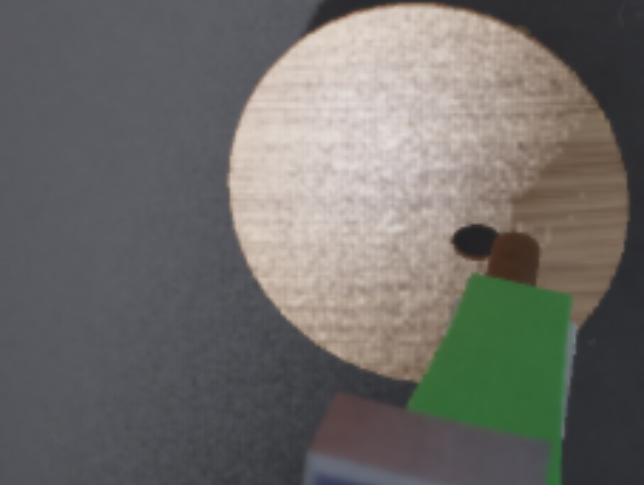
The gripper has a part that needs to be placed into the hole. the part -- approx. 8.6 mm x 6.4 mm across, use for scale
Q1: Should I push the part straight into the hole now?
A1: No. Swing the part's rear end 2° further from the camera, pivoting on its leading end. Twist it 15° anticlockwise, as seen from its rear end. Shift the part 7.4 mm to the left and 5.5 mm further from the camera. Then push it straight in.
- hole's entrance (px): [477, 242]
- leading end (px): [516, 248]
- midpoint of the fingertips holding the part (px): [504, 366]
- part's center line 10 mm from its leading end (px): [513, 265]
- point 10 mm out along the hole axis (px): [471, 260]
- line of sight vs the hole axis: 21°
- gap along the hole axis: 11.7 mm
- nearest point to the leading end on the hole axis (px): [469, 263]
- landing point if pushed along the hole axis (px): [522, 227]
